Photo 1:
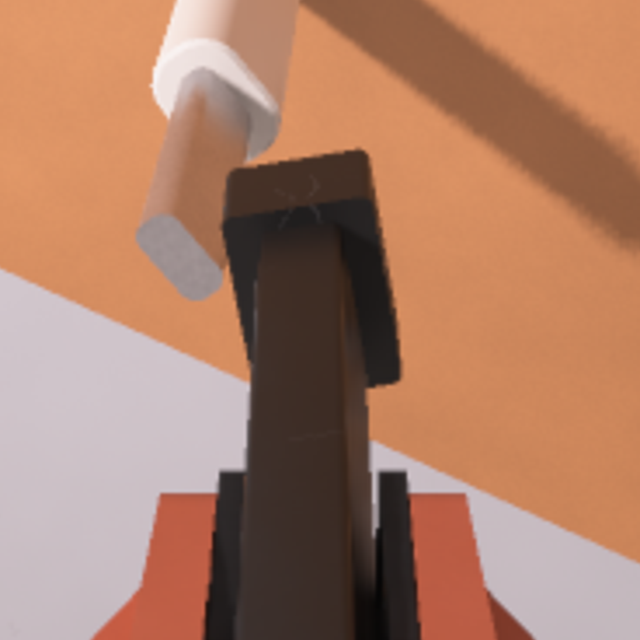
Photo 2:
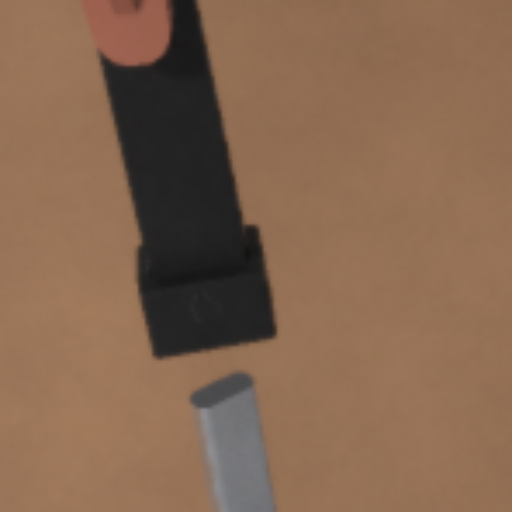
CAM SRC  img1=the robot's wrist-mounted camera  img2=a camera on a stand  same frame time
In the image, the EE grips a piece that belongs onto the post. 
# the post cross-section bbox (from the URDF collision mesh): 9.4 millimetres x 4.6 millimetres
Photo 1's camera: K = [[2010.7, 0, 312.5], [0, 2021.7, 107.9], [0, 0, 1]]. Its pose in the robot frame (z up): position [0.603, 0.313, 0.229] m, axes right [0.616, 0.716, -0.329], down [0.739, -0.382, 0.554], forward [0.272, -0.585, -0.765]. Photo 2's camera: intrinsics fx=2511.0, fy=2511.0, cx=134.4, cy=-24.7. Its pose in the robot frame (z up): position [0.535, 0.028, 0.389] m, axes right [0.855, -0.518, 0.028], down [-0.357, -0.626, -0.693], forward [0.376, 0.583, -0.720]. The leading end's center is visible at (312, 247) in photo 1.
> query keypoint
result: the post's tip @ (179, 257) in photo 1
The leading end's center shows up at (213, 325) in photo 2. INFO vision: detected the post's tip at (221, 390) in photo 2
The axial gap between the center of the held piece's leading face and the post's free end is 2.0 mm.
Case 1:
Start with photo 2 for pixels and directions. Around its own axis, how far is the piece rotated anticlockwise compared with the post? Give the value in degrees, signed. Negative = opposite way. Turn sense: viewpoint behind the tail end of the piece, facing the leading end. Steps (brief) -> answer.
Across its leading end, its midline runs from (152, 336) to (274, 314)
Matched to the post, that would run from (160, 351) to (265, 300)
So it's rolled about 28° clockwise
Answer: -28
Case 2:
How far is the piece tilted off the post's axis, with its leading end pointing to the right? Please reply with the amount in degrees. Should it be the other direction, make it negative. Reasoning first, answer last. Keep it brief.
Leading end at (213, 325)
30 mm back along its center line: (174, 144)
If it were straight, that would be at (181, 149)
The difference has a component of 6.3 px to the left
At about 7.24 px/mm, that's 6.3 / 7.24 = 0.9 mm
Its tail end leans asin(0.9 / 30) = 2° that way, so its leading end points to the right
Answer: 2
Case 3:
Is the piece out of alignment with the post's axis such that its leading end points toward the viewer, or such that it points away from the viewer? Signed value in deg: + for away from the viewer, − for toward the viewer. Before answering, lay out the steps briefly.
If it were straight, the piece would be seen about 55° from end-on
It's seen about 58° from end-on
Its tail end leans 58 - 55 = 3° away from the viewer, so its leading end points toward the viewer
Answer: -3
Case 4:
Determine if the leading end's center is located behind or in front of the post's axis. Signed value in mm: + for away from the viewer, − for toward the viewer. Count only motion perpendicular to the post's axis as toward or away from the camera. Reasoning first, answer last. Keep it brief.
Photo 2: leading end at (213, 325), post at (221, 390)
Photo 1: leading end at (312, 247), post at (179, 257)
Let g be the gap along the axis, d the offset away from photo 2's camera, and s the offset to the right in photo 2
s ≈ 0.5 mm
In photo 2 it looks 9.2 mm out along the axis: 0.8 g + 0.6 d = 9.2
In photo 1 it looks 11.6 mm across the axis (right is positive): 0.9 d + 0.44 s = 11.6
Solving: g = 2.0 mm, d = 12.6 mm
Answer: 12.6
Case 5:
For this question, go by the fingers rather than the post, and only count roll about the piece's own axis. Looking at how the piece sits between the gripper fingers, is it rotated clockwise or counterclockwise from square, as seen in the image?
Counterclockwise
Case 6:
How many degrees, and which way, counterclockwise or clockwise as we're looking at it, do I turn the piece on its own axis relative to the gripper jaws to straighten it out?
10 degrees clockwise
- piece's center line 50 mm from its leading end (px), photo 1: (312, 547)
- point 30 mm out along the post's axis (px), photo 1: (139, 427)
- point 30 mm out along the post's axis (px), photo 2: (188, 211)
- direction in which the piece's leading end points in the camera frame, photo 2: [0.20, 0.89, 0.41]
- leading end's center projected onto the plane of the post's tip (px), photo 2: (215, 336)
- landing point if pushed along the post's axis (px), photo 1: (313, 238)
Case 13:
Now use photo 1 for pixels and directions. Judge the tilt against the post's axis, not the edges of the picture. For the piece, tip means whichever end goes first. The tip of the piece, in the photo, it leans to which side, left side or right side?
left
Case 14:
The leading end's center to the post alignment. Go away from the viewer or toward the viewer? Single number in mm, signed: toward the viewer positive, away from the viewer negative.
-4.3
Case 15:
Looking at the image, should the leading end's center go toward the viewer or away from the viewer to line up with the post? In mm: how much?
away, 4.3 mm
